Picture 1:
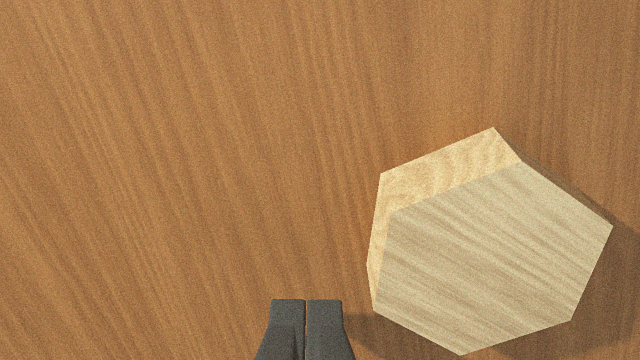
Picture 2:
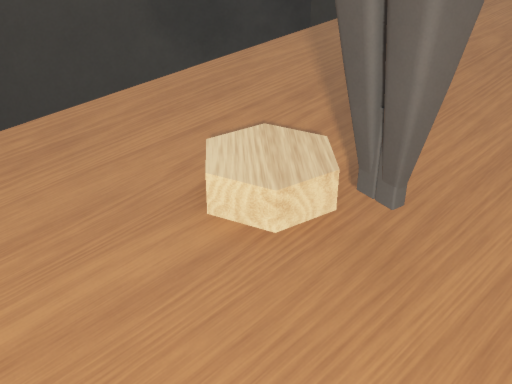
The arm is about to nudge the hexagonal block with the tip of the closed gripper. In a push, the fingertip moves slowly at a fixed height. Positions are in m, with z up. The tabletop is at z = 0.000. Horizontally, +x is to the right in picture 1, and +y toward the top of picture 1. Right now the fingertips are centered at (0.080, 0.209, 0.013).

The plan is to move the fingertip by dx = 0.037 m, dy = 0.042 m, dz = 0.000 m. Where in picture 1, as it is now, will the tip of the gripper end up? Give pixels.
(450, 181)

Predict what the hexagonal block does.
It slides, and turns clockwise by about 25° (seen from above).

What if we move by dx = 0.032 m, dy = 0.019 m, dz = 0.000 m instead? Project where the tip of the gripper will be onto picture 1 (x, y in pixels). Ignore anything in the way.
(422, 256)

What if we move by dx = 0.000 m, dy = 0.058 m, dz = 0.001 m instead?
(302, 124)
